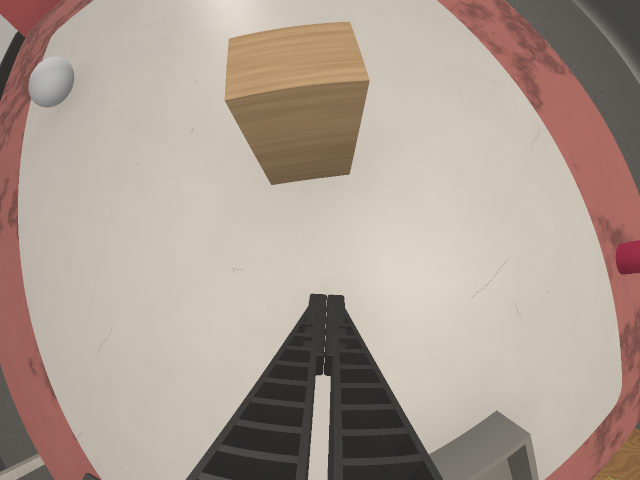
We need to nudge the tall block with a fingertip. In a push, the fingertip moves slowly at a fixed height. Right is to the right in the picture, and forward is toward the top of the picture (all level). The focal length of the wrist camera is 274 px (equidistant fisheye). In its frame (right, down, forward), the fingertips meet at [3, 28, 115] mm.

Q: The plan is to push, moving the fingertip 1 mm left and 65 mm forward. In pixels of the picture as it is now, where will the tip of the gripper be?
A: [323, 161]

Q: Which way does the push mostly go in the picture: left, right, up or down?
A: up

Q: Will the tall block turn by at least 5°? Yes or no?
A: Yes

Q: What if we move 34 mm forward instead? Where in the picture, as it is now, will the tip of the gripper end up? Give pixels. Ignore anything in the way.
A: [326, 225]

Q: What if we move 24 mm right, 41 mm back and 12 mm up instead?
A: [384, 401]

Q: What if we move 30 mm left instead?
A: [258, 302]
